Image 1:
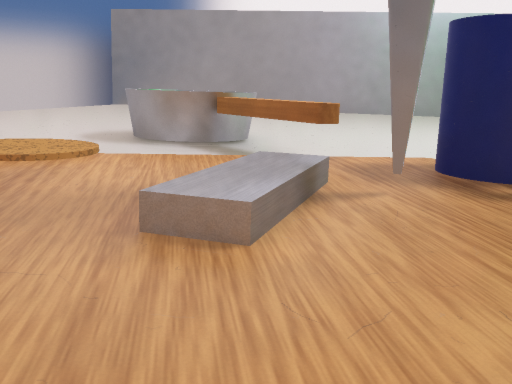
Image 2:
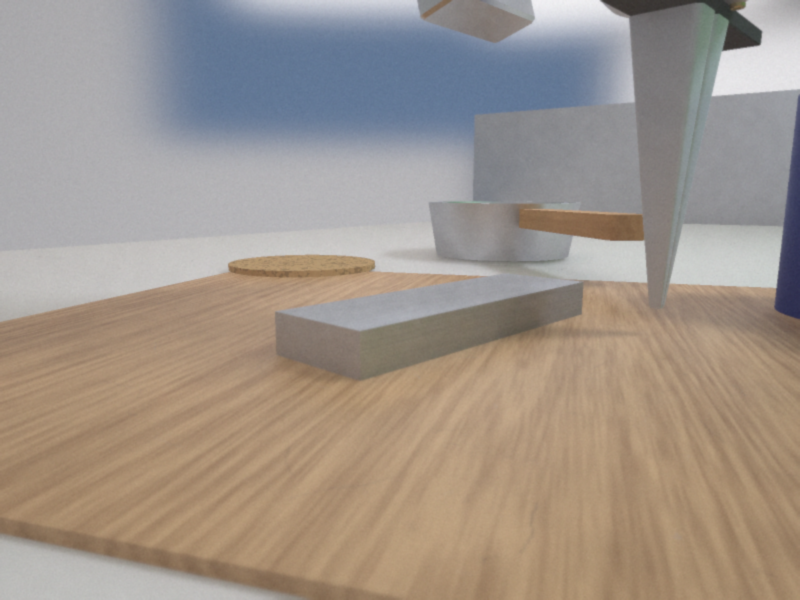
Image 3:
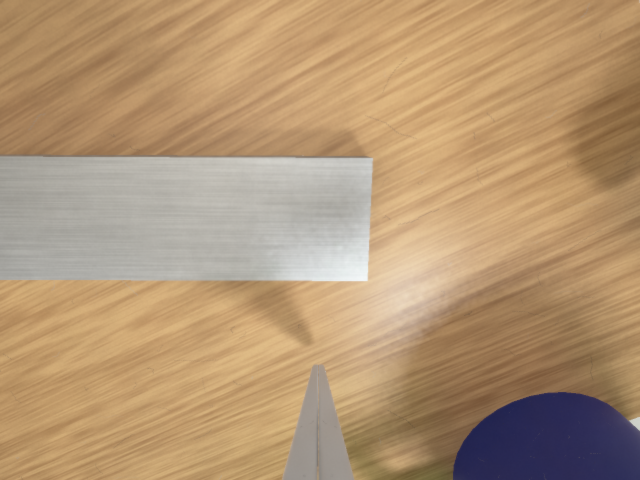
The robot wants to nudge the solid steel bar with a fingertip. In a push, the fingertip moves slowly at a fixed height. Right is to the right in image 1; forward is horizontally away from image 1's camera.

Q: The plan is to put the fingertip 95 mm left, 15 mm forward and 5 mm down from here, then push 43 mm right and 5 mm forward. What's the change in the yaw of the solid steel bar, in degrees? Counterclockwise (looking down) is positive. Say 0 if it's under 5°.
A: -17
